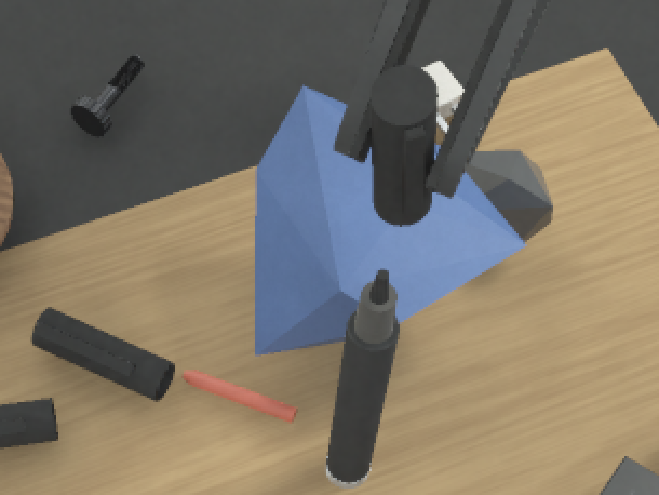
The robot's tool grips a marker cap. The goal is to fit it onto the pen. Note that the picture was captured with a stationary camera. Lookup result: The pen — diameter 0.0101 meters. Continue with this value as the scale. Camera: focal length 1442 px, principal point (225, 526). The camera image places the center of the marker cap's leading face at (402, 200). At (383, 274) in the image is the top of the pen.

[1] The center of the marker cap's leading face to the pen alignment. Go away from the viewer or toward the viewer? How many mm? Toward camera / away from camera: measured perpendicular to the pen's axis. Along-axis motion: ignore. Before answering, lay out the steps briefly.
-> Lower end at (402, 200), pen at (383, 274)
Gap along the axis ≈ 23.2 mm
Pushed straight on, it lands at (391, 256)
Its miss has a component of 18.8 px away from the viewer
Scale that way ≈ 3.49 px/mm
Offset = 18.8 / 3.49 = 5.4 mm
Answer: toward, 5.4 mm

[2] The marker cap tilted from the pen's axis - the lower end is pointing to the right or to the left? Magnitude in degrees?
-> right, 5°

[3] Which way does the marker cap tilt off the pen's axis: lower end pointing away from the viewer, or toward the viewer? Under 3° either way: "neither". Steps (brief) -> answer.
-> Lower end at (402, 200)
30 mm back along its center line: (403, 133)
If it were straight, that would be at (418, 114)
The difference has a component of 19.2 px toward the viewer
At about 3.87 px/mm, that's 19.2 / 3.87 = 5.0 mm
Its upper end leans asin(5.0 / 30) = 10° that way, so its lower end points away from the viewer
Answer: away
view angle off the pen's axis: 33°
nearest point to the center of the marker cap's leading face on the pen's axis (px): (393, 218)
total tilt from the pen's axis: 11°
